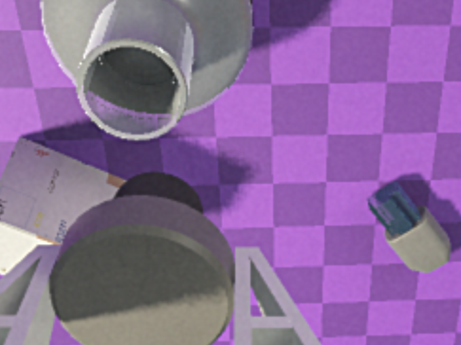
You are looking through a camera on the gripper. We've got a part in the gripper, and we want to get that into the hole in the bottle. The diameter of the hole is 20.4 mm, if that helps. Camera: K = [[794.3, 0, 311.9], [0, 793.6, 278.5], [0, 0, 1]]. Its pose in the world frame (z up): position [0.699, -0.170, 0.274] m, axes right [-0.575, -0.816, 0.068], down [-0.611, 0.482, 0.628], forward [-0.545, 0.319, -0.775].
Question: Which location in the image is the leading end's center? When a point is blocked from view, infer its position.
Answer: x=158, y=210
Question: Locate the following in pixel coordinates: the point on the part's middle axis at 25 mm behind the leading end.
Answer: x=143, y=298
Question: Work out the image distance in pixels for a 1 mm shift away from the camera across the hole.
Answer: 4.2
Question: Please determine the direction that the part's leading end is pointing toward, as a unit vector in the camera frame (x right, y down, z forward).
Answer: [-0.06, -0.62, 0.79]
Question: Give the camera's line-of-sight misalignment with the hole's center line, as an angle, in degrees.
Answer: 26.8°
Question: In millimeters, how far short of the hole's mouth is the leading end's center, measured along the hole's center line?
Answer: 39 mm
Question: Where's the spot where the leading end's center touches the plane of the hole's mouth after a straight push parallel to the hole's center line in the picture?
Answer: x=173, y=110
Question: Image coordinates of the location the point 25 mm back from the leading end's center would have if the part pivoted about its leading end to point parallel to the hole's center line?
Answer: x=145, y=300
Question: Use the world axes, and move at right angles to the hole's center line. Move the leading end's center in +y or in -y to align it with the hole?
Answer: +y
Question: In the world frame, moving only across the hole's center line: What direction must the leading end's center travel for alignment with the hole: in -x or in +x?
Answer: +x
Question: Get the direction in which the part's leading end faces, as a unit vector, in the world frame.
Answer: [-0.02, 0.00, -1.00]
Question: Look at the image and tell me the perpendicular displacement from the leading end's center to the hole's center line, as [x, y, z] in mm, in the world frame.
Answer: [8.4, 3.9, 0.0]
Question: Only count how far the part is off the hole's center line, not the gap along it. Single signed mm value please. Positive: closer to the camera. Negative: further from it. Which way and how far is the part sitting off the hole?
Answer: -2
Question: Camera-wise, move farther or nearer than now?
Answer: Nearer
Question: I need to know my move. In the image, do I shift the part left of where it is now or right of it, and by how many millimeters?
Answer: Left of it, 9 mm
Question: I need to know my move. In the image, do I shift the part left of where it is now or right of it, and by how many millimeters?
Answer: Left of it, 9 mm
